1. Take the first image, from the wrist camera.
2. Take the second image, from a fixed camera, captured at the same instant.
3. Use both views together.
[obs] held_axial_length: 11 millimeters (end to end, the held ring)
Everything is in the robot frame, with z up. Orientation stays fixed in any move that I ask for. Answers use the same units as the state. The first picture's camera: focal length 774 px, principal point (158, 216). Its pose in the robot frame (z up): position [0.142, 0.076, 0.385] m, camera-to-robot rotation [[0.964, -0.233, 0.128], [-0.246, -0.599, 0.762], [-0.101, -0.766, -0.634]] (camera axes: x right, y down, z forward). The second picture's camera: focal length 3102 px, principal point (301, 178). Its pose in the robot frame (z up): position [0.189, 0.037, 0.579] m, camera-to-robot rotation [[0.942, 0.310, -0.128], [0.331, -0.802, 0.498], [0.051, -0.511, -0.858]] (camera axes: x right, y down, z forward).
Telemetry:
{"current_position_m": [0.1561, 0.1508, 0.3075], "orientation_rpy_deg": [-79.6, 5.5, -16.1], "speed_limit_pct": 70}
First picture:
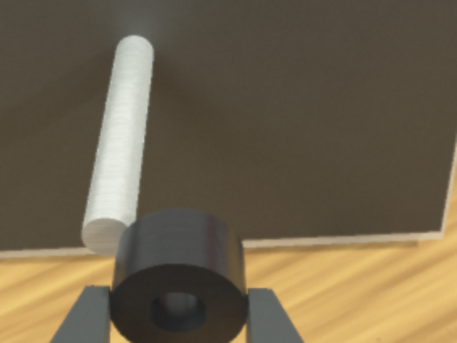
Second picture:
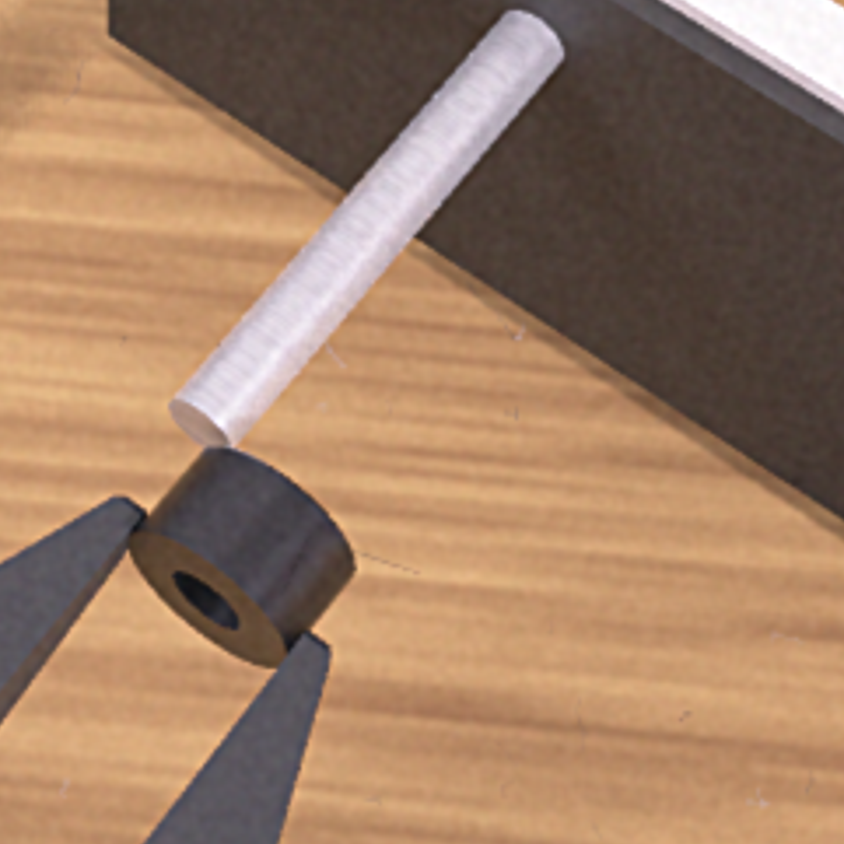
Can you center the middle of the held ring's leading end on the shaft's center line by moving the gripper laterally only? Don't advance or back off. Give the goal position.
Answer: [0.1460, 0.1539, 0.3105]
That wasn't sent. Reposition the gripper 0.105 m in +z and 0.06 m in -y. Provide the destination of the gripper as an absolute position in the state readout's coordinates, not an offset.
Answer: [0.1561, 0.0908, 0.4125]
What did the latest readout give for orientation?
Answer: [-79.6, 5.5, -16.1]
